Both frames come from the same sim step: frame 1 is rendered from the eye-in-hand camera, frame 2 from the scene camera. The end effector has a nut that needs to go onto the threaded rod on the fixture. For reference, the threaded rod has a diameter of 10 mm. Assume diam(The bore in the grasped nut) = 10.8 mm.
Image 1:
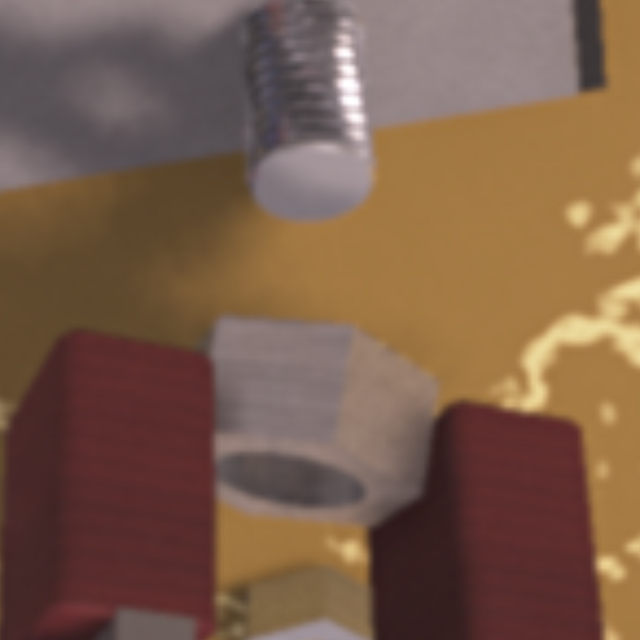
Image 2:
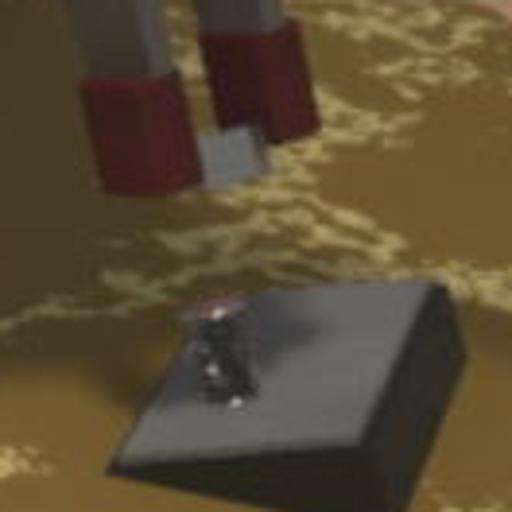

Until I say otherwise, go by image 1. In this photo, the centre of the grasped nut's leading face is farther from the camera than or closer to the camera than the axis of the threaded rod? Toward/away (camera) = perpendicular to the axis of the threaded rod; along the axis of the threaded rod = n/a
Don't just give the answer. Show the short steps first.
Image 1: leading end at [308, 367], threaded rod at [311, 186]
Image 2: leading end at [221, 187], threaded rod at [213, 305]
Let g be the gap along the axis, d the offset away from image 1's camera, and s the offset to the right in image 1
s ≈ -1.0 mm
In image 1 it looks 12.5 mm out along the axis: 0.79 g + 0.61 d = 12.5
In image 2 it looks 5.2 mm across the axis (right is positive): -0.92 d - 0.4 s = 5.2
Solving: g = 19.9 mm, d = -5.2 mm
=> closer

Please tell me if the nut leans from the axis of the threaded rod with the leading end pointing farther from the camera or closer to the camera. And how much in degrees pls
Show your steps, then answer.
If it were straight, the nut would be seen about 58° from end-on
It's seen about 68° from end-on
Its back end leans 68 - 58 = 10° farther from the camera, so its leading end points closer to the camera
=> 10° closer

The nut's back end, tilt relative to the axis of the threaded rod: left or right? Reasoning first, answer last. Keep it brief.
Leading end at [308, 367]
10 mm back along its center line: [284, 501]
If it were straight, that would be at [315, 493]
The difference has a component of 32.0 px left
At about 14.79 px/mm, that's 32.0 / 14.79 = 2.2 mm
Its back end leans asin(2.2 / 10) = 13° that way, so its leading end points right
=> left

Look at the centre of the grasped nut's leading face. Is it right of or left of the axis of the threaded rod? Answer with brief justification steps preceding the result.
Leading end at [308, 367], threaded rod at [311, 186]
Gap along the axis ≈ 19.8 mm
Pushed straight on, it lands at [296, 143]
Its miss has a component of 13.0 px left
Scale that way ≈ 13.17 px/mm
Offset = 13.0 / 13.17 = 1.0 mm
=> left
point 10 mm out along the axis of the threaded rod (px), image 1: [318, 293]
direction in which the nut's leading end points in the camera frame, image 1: [0.19, -0.93, 0.31]
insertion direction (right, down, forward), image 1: [-0.01, -0.88, 0.48]
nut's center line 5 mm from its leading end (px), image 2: [213, 157]
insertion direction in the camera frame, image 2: [0.22, 0.96, 0.14]
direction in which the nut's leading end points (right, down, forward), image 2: [0.24, 0.96, -0.12]
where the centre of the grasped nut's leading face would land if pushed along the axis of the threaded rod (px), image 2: [245, 301]

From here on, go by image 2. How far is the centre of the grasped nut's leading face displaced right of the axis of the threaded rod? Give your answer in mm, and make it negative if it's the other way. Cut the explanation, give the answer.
5.2

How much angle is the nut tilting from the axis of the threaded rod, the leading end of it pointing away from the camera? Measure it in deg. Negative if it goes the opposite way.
-15
